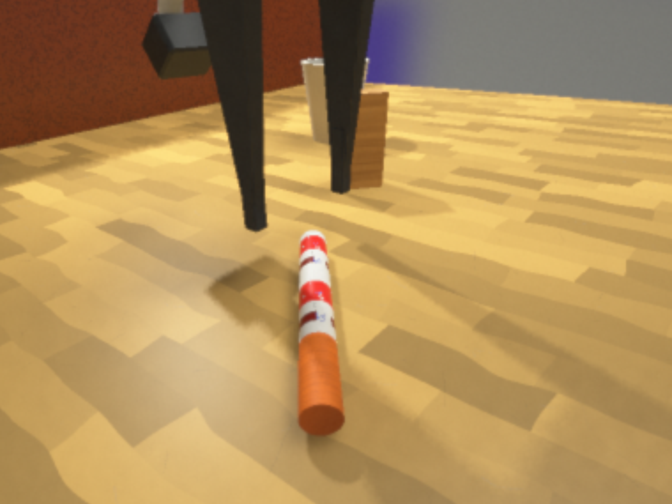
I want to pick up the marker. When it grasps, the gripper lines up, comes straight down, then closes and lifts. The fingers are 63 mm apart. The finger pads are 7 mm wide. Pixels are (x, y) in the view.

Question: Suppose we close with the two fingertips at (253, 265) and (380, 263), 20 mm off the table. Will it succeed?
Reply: No
